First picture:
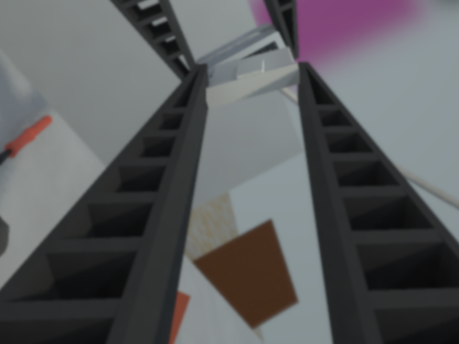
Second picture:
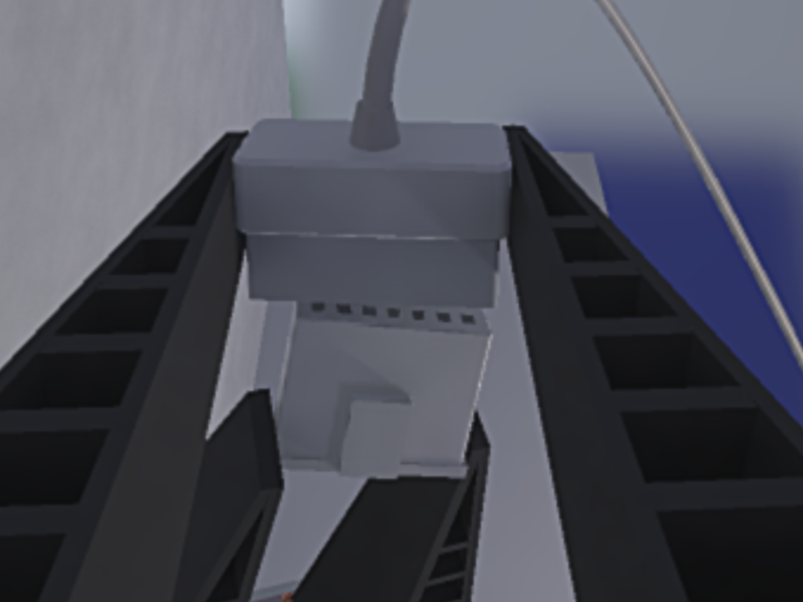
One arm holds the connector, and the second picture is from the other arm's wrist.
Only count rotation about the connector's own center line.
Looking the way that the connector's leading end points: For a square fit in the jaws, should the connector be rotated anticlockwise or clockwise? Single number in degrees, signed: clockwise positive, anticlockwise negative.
15
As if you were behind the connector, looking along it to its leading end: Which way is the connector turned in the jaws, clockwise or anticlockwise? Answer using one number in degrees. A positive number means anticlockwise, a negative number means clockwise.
15
